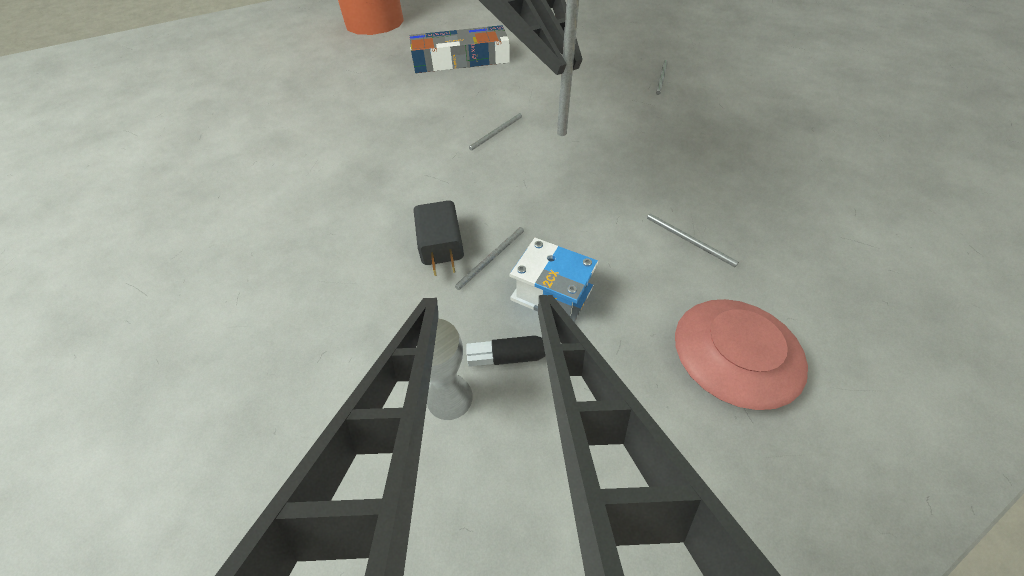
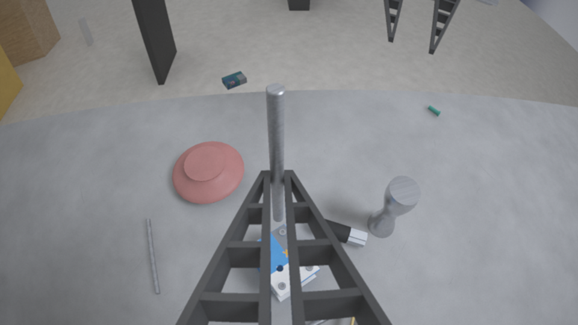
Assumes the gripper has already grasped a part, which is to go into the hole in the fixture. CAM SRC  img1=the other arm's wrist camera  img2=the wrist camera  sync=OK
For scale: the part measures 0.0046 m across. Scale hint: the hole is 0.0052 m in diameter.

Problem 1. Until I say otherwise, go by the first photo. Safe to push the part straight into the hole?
Yes. It's lined up and straight, so push it straight in.
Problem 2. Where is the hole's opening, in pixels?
(551, 257)
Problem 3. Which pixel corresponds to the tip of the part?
(561, 133)
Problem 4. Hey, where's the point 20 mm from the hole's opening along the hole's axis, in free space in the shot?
(553, 235)
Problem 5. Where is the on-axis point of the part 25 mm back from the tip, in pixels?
(566, 80)
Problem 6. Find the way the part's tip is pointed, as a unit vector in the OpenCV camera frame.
[0.03, 0.62, 0.79]
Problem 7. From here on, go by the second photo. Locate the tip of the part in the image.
(278, 217)
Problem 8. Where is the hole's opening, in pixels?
(279, 268)
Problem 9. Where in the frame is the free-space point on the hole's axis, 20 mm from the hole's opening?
(279, 260)
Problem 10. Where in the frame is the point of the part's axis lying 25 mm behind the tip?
(277, 188)
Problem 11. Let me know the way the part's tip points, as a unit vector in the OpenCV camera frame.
[-0.02, 0.59, 0.81]
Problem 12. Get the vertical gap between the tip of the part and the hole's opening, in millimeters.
86.9
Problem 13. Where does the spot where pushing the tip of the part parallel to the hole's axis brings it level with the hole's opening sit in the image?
(279, 268)
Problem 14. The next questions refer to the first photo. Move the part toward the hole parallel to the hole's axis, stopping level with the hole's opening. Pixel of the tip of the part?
(551, 258)
